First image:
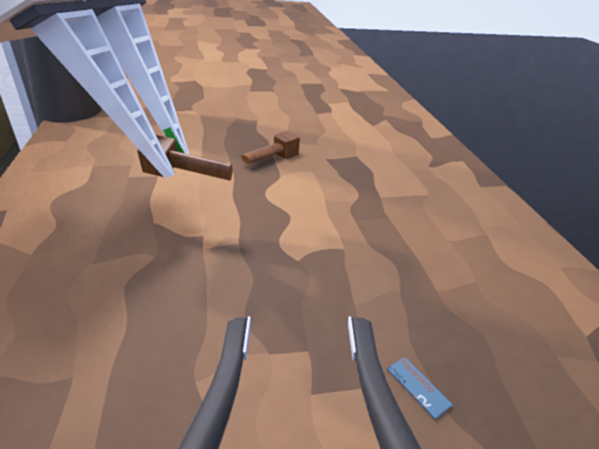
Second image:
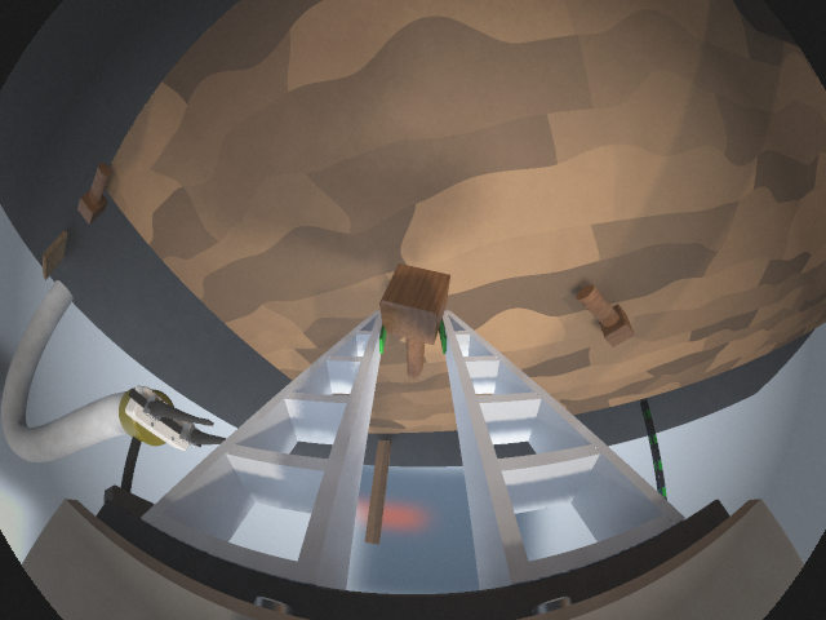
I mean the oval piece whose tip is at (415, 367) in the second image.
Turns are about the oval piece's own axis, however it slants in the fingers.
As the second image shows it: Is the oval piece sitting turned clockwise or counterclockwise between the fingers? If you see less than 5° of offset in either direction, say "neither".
clockwise
